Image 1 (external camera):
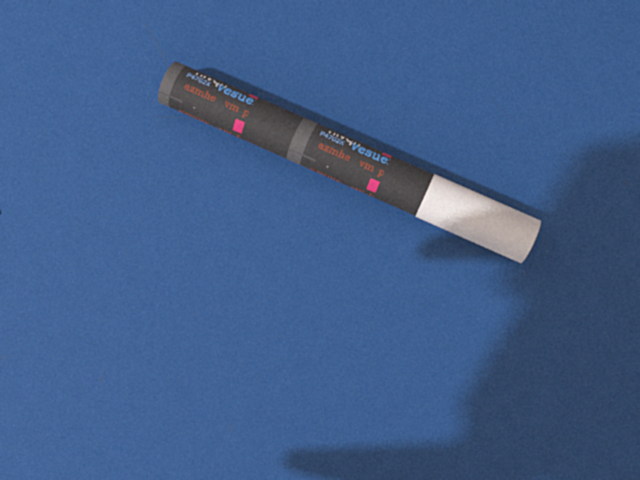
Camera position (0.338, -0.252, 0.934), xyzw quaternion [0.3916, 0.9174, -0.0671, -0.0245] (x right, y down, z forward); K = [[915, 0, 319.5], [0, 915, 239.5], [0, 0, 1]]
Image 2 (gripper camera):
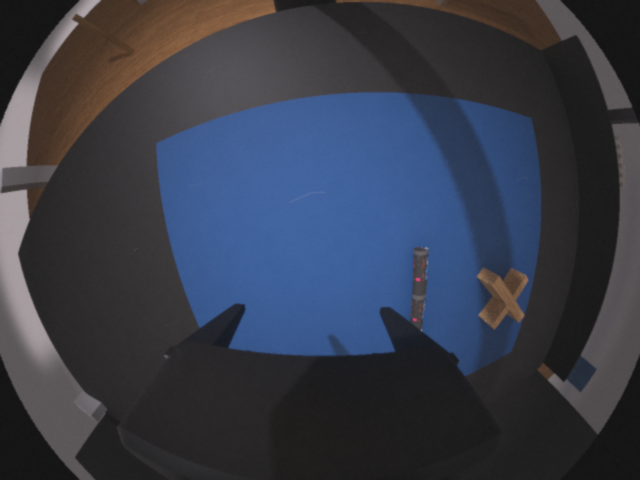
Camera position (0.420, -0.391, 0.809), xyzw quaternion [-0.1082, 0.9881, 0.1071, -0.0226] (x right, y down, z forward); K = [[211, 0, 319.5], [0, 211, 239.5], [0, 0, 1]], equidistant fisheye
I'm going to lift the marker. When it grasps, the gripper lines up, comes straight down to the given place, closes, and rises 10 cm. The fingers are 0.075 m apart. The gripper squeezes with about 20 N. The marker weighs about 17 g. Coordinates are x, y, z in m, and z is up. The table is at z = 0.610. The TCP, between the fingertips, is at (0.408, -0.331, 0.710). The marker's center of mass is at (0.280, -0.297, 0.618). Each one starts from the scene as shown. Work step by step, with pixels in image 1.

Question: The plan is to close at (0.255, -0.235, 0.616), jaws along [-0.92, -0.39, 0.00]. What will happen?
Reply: Open fingertips: (489, 335) and (558, 137)
Their height above the table: 0.006 m
Way in: clear.
The fingers overlap it by 0.010 m from their tips.
Width at the pads: 0.015 m
Once gripped, the pads press on it head-on.
Weight: about 17 g
Center of mass: (347, 161), 0.068 m horizontally from the middle of where it's gripped
The pads can hold that.
Answer: It's held firmly, and lifts cleanly.

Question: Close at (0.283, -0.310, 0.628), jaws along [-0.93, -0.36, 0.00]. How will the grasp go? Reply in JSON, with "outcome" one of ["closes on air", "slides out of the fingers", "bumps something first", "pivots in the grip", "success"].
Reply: Open fingertips: (270, 236) and (354, 39)
Their height above the table: 0.018 m
Way in: clear.
Between the pads: nothing. They close 0.002 m short of it.
Answer: {"outcome": "closes on air"}

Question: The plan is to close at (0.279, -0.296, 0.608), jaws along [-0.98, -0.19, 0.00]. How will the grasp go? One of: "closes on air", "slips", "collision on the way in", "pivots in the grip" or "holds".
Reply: Open fingertips: (293, 254) and (405, 85)
Their height above the table: -0.002 m
Way in: a finger hits the table at (401, 81).
Answer: collision on the way in
